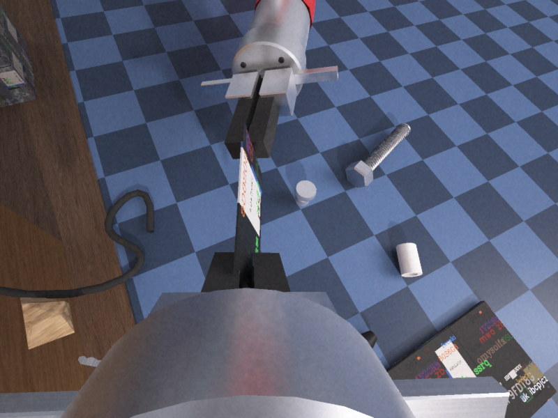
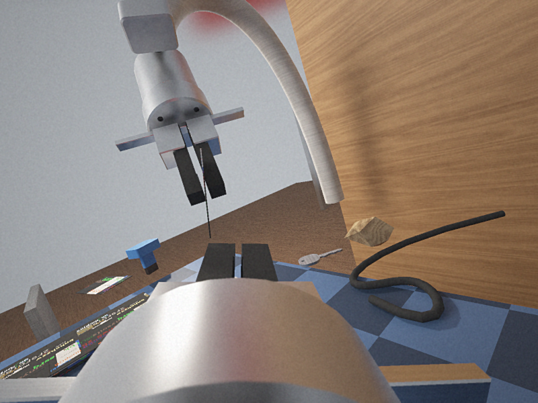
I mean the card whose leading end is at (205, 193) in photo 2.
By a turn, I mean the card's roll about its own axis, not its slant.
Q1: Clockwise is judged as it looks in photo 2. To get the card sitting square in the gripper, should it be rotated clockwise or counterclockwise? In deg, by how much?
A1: counterclockwise, 13°

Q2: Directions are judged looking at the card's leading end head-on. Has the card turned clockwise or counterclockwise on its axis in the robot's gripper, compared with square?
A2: clockwise
